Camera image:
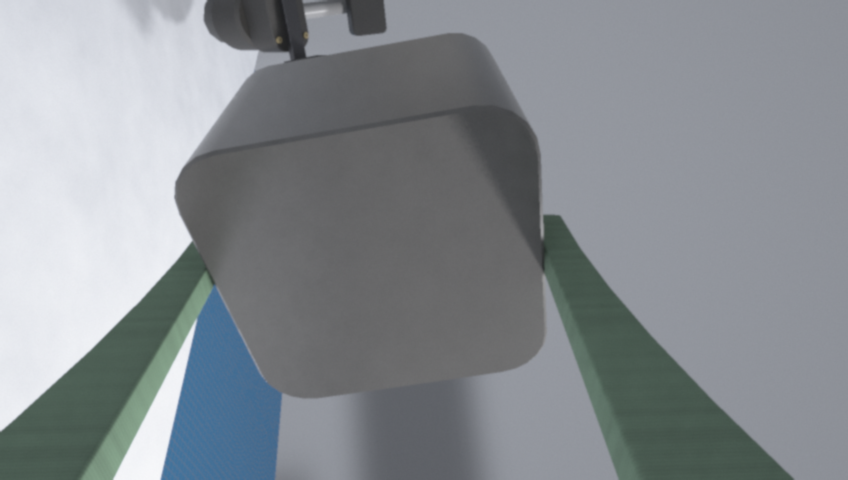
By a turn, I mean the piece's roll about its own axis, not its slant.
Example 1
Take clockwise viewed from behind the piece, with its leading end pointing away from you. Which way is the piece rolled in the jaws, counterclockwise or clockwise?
counterclockwise
